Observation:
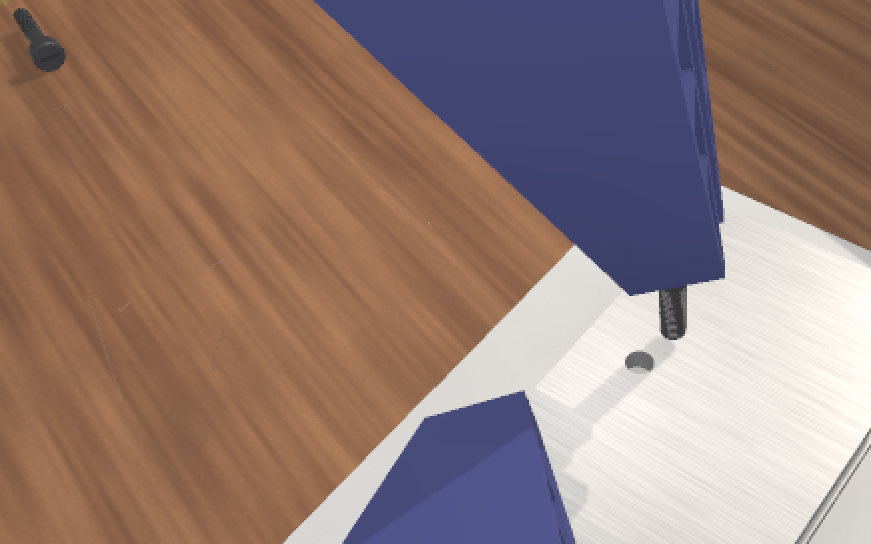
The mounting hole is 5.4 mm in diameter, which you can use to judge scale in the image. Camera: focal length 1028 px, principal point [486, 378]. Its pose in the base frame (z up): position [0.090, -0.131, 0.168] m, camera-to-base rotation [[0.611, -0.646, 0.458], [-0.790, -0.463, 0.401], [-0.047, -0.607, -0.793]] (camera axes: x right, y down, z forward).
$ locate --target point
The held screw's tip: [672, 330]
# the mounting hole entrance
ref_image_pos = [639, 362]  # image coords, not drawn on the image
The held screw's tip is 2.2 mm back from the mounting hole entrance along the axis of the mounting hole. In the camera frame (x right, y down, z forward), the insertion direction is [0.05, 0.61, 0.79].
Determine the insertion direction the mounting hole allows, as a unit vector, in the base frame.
[0.00, 0.00, -1.00]

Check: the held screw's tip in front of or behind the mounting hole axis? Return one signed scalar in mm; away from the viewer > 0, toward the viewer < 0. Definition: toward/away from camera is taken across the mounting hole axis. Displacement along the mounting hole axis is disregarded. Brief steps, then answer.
Tip at [672, 330], mounting hole at [639, 362]
Gap along the axis ≈ 2.2 mm
Pushed straight in, it lands at [671, 337]
Its miss has a component of 28.8 px away from the viewer
Scale that way ≈ 4.14 px/mm
Offset = 28.8 / 4.14 = 7.0 mm
Answer: 7.0

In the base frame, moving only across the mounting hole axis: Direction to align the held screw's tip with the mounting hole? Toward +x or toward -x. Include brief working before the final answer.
Move to the right ≈ -5.3 mm, along [0.44, -0.90, 0.00]
Move away from the viewer ≈ -7.0 mm, along [0.90, 0.44, 0.00]
x: -5.3 × 0.44 + -7.0 × 0.9 = -8.6 mm
Answer: -x

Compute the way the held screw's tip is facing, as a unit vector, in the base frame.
[0.08, -0.07, -0.99]

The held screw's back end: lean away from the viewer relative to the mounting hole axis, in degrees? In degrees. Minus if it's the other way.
-3
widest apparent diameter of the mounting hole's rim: 29 px
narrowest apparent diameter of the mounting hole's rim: 23 px
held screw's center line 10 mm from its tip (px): [672, 295]
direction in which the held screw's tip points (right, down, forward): [0.15, 0.58, 0.80]
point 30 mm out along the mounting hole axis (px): [652, 248]
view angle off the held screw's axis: 38°
